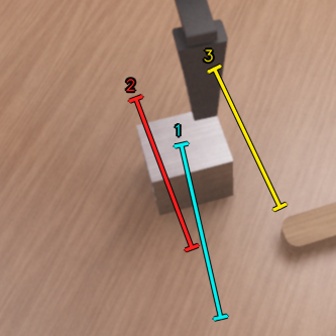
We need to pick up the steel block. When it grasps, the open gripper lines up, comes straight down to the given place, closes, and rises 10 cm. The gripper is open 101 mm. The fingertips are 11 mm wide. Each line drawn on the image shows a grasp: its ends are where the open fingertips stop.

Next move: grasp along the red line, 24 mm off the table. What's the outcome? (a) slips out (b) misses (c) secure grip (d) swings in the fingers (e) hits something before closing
c
